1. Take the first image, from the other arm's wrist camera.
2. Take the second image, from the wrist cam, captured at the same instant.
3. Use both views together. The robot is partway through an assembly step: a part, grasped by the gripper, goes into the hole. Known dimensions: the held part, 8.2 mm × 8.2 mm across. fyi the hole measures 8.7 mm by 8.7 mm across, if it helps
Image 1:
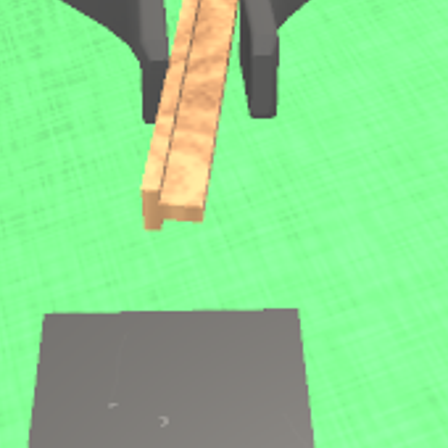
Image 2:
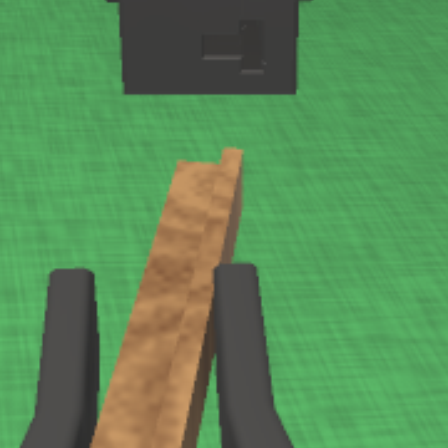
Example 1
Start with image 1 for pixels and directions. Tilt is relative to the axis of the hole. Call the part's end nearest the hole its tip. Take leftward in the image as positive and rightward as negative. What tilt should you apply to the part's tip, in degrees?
-8°

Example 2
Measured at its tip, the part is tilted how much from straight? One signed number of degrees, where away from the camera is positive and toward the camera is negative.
+6°

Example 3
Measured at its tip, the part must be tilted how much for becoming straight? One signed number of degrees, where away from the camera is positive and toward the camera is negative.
-6°
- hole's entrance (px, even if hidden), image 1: [141, 390]
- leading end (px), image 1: [172, 212]
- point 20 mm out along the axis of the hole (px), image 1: [145, 264]
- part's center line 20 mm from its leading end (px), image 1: [191, 112]
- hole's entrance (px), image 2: [233, 46]
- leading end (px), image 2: [210, 173]
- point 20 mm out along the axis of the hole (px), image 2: [236, 127]
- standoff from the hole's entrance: 29.6 mm
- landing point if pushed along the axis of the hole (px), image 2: [210, 47]
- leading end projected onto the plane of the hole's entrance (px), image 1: [172, 390]
